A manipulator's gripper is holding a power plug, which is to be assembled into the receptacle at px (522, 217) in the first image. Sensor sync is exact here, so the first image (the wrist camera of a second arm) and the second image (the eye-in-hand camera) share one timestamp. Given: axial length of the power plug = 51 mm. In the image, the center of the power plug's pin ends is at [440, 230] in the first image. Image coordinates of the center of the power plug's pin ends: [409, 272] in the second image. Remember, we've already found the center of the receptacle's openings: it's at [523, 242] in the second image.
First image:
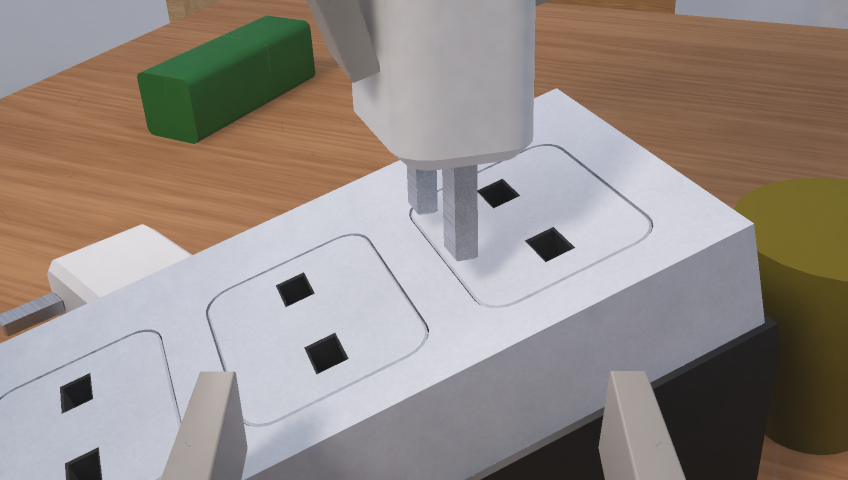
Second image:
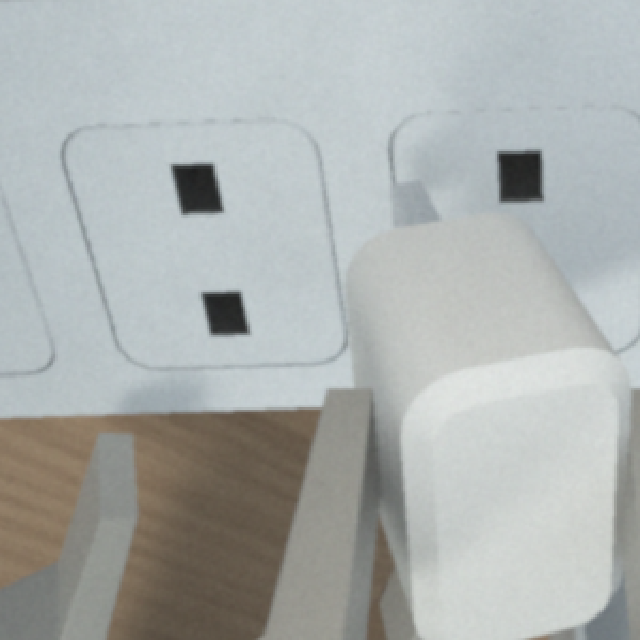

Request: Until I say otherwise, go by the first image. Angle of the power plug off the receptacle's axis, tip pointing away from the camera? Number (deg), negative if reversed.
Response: -10
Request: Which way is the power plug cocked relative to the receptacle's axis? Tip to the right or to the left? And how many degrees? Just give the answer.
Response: 15° left
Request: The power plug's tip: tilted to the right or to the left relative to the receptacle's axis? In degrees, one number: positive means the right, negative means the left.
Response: -15
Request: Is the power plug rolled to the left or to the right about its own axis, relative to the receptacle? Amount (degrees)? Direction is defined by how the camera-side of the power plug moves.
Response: 3° left
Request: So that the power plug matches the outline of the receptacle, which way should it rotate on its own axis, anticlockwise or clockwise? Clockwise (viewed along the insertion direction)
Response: Anticlockwise
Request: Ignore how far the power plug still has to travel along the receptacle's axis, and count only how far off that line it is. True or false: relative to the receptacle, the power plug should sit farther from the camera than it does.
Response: True
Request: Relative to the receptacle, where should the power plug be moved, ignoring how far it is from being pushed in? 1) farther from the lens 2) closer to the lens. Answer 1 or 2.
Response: 1
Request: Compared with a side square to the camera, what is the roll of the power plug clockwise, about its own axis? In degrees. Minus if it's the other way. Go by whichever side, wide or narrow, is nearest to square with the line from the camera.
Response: -18
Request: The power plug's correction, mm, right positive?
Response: 15.1 mm
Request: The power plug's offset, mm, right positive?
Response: -15.1 mm
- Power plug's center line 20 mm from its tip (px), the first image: [438, 124]
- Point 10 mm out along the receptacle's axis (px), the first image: [510, 173]
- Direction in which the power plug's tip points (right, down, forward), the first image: [0.03, 0.91, 0.40]
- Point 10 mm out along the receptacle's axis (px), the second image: [524, 287]
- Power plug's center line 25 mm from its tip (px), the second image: [458, 376]
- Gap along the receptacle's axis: 5.5 mm
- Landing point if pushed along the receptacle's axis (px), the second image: [411, 248]
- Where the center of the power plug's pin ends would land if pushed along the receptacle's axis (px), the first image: [448, 253]
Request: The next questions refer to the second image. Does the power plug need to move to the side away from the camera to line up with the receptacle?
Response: No
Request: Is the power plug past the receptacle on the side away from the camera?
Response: Yes
